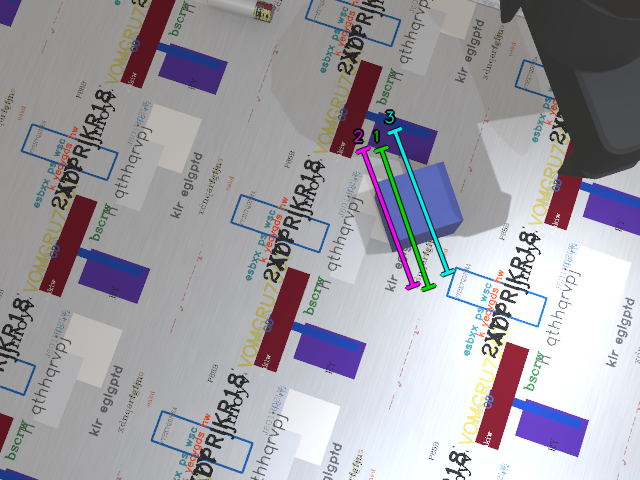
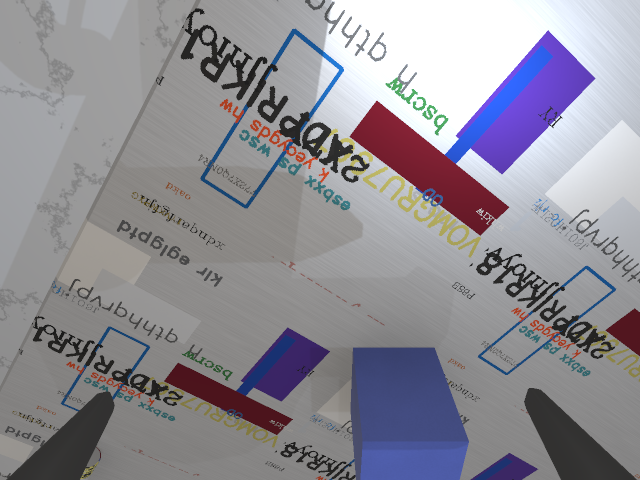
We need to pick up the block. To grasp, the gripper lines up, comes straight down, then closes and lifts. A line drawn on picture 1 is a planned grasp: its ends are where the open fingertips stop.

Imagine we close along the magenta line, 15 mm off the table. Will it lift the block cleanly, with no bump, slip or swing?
Yes
